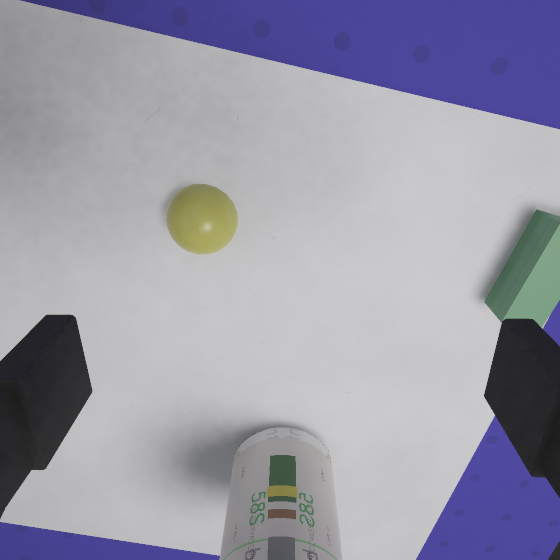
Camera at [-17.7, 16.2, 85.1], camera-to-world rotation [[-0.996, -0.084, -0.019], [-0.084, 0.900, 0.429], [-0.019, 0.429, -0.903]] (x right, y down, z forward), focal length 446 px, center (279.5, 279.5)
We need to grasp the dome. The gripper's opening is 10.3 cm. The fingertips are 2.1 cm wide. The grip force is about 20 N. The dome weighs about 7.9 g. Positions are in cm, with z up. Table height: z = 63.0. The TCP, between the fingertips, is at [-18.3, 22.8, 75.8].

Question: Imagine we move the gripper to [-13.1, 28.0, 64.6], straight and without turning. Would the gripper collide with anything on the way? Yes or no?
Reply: No

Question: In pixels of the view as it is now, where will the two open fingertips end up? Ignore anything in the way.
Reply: [84, 306] and [279, 307]

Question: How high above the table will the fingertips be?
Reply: 1.6 cm
